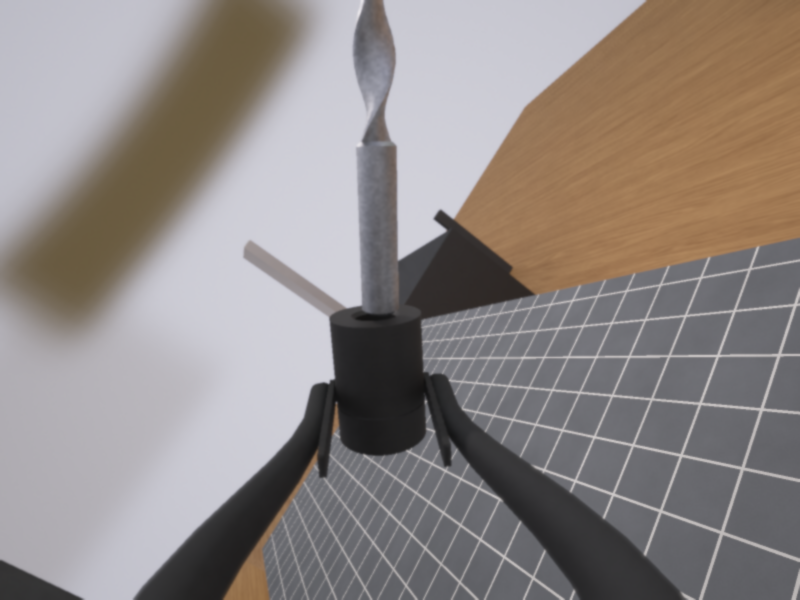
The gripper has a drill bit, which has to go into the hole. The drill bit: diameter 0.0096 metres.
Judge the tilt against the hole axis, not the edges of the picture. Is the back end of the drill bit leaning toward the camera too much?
Yes

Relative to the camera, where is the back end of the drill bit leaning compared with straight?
Toward the camera

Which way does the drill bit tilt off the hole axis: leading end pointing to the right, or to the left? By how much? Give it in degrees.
Left, 2°

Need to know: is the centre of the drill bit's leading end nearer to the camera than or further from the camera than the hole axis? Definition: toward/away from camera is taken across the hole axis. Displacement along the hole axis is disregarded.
Nearer

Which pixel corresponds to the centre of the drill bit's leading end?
(380, 311)

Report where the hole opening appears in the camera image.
(375, 314)

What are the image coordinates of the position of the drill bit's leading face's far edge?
(380, 306)

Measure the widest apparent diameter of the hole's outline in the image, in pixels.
41 px

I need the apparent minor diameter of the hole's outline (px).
10 px

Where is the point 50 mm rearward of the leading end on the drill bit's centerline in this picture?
(375, 105)

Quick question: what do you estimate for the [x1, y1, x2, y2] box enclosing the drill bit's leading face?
[365, 306, 394, 316]

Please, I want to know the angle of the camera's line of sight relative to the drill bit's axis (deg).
70°

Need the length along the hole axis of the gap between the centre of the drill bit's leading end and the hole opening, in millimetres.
1.8 mm

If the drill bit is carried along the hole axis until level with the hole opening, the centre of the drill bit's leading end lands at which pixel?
(380, 317)

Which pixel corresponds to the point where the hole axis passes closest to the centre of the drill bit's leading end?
(374, 308)
